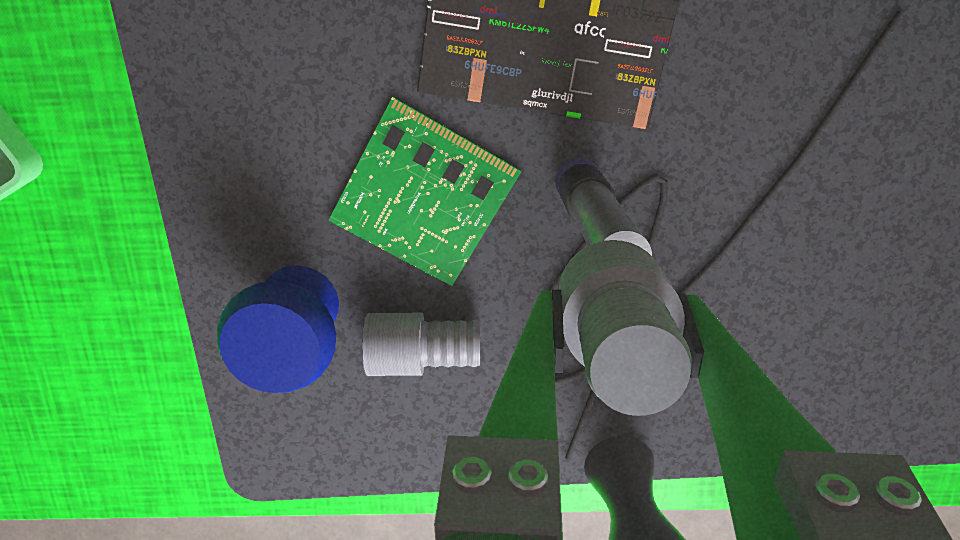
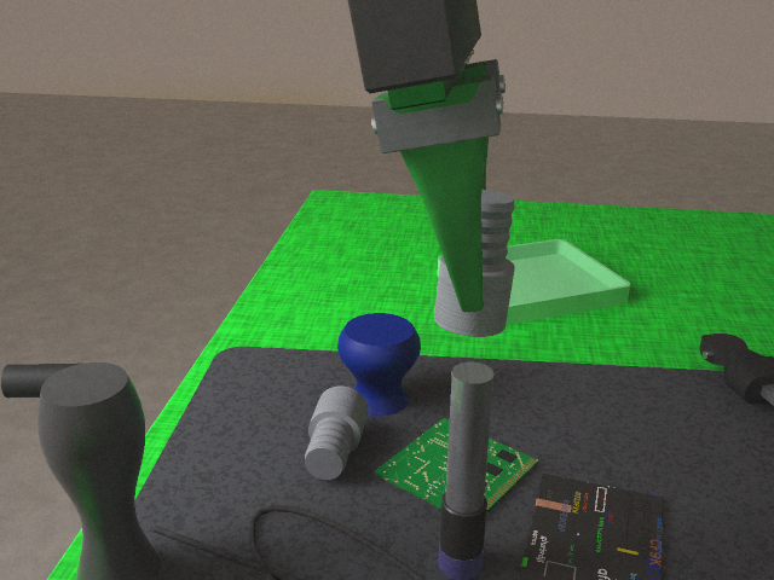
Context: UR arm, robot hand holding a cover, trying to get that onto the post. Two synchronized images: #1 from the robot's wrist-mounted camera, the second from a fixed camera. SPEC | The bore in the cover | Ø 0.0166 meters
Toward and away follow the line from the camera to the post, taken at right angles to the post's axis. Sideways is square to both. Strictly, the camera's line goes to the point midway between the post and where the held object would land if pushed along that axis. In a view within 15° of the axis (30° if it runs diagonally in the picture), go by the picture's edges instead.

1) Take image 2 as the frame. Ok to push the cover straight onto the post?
No. Swing the cover's tail end 4° left and 4° towards the camera, pivoting on its leading end. Move the cover 2.5 mm right and 6.8 mm towards the camera. Then slide it straight on.
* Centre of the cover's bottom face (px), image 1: [611, 290]
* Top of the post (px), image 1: [623, 257]
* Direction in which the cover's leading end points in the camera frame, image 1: [0.08, -0.28, 0.96]
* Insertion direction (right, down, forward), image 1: [0.00, -0.35, 0.94]
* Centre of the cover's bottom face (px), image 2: [469, 321]
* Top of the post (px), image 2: [472, 372]
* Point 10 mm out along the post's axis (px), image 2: [474, 349]
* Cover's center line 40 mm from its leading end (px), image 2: [483, 221]
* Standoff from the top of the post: 18.3 mm
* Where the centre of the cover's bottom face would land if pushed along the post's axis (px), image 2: [467, 363]
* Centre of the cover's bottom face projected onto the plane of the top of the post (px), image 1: [599, 266]
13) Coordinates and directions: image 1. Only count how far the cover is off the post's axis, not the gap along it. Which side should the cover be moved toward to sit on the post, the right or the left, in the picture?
right
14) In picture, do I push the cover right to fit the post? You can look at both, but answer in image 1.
Yes
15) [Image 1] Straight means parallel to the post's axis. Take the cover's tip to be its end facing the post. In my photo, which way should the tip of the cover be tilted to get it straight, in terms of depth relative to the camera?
Toward the camera
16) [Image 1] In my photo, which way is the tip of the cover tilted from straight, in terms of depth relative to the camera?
Away from the camera
